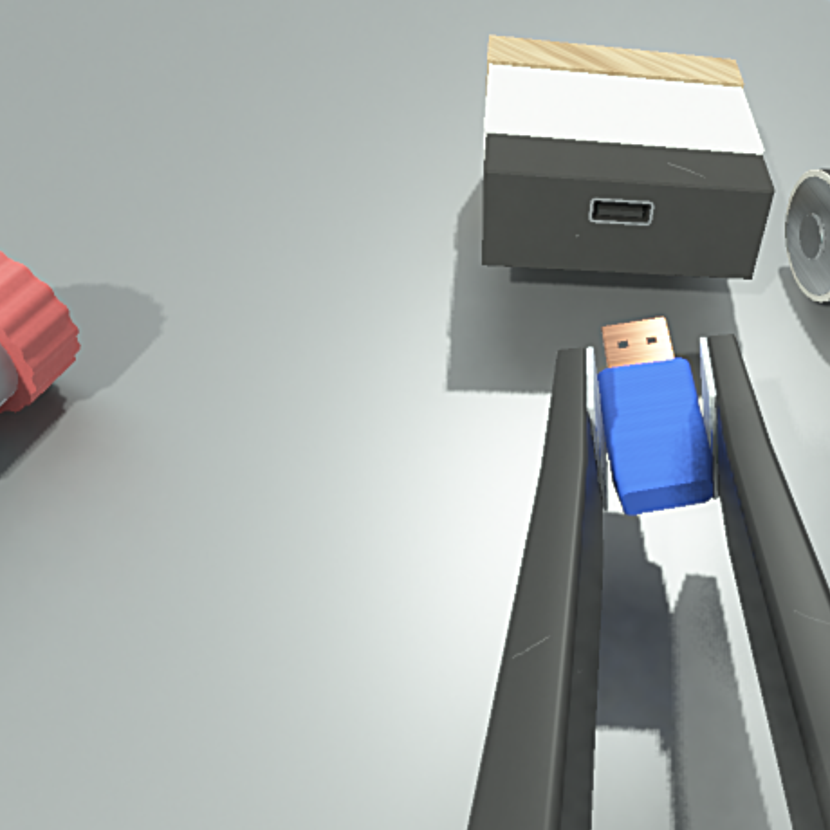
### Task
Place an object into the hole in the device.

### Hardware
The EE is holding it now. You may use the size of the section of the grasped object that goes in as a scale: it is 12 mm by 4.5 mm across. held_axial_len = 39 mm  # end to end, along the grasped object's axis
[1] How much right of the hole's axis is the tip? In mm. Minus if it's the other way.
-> -0.3
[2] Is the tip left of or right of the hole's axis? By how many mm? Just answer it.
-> Left, 0.3 mm
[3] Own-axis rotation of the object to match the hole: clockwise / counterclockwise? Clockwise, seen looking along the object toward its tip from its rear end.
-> Clockwise
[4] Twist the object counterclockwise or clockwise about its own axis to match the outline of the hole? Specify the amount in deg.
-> Clockwise, 11°
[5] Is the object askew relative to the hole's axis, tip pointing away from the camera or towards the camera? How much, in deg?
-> Towards, 3°
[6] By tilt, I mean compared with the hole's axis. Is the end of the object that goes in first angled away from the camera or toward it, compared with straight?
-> toward
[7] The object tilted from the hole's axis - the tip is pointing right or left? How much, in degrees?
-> Left, 3°
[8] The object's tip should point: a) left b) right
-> b
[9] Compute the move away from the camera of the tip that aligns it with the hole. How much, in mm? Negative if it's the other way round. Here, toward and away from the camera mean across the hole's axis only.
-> -1.3
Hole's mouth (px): (621, 211)
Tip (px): (634, 329)
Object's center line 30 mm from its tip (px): (659, 454)
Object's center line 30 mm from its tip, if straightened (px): (648, 450)
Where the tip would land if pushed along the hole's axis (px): (620, 216)
